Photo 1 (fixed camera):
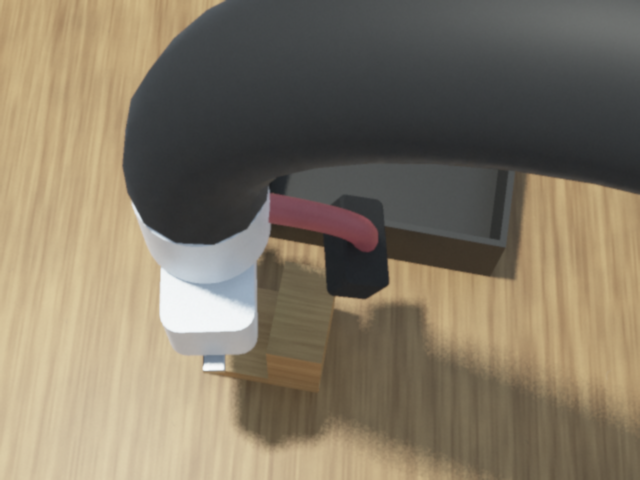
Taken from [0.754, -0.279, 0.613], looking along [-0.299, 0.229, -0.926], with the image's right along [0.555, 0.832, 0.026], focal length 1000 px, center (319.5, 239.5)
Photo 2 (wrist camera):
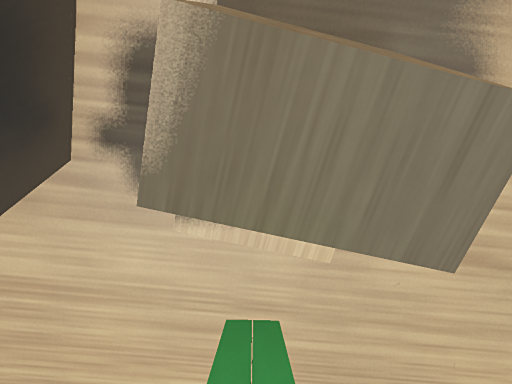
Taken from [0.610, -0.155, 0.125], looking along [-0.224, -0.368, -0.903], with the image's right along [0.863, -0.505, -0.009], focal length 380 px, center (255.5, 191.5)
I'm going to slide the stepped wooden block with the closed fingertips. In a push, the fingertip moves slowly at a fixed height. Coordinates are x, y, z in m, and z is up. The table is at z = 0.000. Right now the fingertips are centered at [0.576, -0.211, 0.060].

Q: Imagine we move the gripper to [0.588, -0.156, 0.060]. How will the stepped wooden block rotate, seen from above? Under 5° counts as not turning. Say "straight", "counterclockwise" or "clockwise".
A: clockwise

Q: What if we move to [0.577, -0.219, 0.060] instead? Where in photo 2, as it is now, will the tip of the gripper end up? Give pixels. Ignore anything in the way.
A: [273, 350]

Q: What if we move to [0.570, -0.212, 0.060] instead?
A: [233, 340]

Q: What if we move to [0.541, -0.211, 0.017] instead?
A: [168, 275]

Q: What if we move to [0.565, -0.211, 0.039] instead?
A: [222, 289]

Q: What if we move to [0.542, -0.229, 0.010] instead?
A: [201, 295]

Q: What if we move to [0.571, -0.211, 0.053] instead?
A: [236, 315]
